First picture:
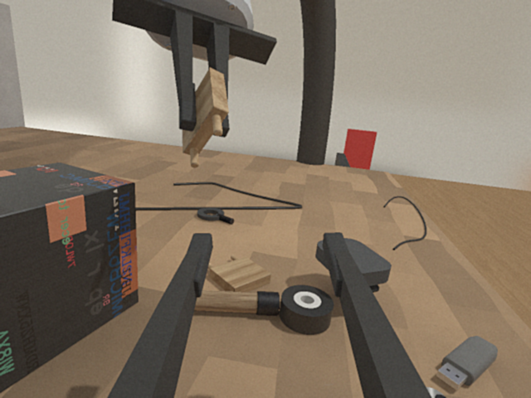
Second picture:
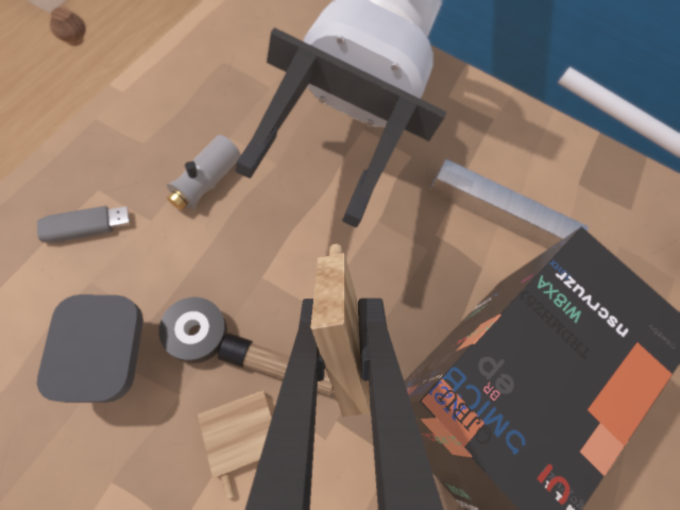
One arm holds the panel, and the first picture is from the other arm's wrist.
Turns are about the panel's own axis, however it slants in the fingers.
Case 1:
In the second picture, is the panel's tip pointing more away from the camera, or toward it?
away

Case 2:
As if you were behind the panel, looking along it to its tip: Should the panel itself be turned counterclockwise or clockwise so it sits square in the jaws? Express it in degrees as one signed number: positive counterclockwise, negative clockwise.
-13
